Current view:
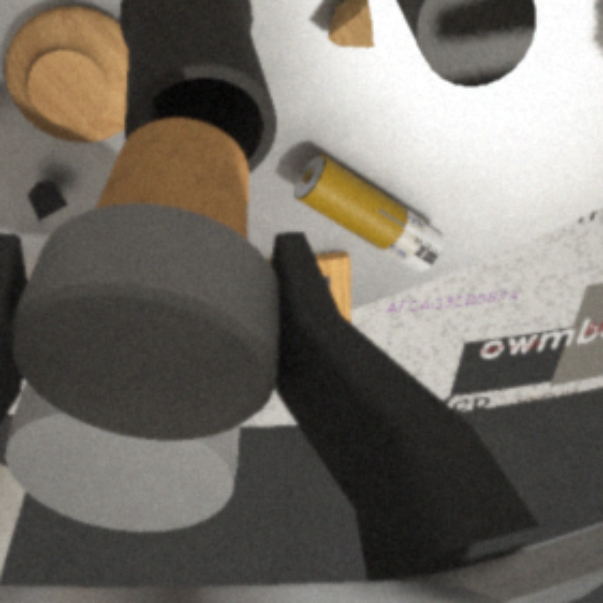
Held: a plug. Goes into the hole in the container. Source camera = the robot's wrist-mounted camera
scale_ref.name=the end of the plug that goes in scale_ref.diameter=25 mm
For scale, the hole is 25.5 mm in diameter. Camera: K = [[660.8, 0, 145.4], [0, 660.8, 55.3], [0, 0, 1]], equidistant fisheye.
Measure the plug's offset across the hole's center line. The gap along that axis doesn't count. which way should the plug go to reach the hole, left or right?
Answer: right
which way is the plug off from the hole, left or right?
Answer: left
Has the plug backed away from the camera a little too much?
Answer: No
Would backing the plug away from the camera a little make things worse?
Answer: No
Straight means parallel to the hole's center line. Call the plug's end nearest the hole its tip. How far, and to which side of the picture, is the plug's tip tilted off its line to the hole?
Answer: 10° to the right
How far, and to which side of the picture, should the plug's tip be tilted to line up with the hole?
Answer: 10° to the left
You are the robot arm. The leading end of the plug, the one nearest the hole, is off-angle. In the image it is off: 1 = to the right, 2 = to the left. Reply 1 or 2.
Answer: 1
